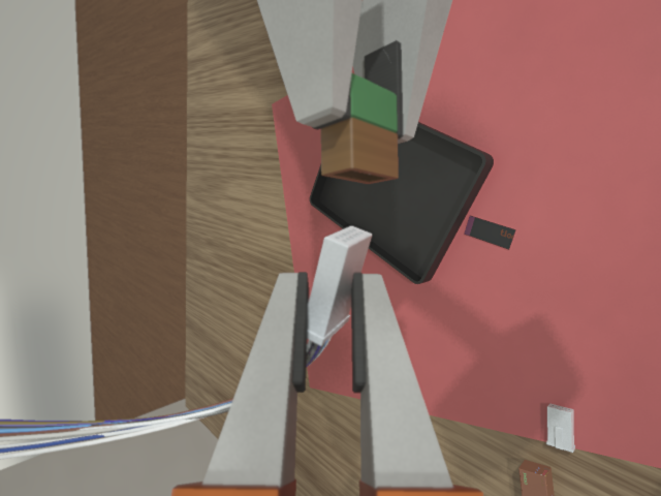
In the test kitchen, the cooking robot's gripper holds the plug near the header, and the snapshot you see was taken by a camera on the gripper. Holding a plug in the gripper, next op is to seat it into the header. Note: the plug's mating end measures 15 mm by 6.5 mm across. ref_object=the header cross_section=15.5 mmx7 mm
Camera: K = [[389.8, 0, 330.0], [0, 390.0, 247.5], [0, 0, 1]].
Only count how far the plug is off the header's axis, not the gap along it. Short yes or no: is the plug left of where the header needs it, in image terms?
Yes
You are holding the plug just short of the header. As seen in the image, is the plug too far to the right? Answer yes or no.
No
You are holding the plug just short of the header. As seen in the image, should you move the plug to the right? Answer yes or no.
Yes
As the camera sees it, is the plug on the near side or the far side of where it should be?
the near side
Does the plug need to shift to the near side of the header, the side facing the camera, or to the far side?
far
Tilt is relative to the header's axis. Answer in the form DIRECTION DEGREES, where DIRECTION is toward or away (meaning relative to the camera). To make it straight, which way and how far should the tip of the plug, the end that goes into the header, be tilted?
away 23
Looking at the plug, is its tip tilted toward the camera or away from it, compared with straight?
toward
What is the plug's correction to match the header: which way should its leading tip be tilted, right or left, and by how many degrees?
Left, 16 degrees
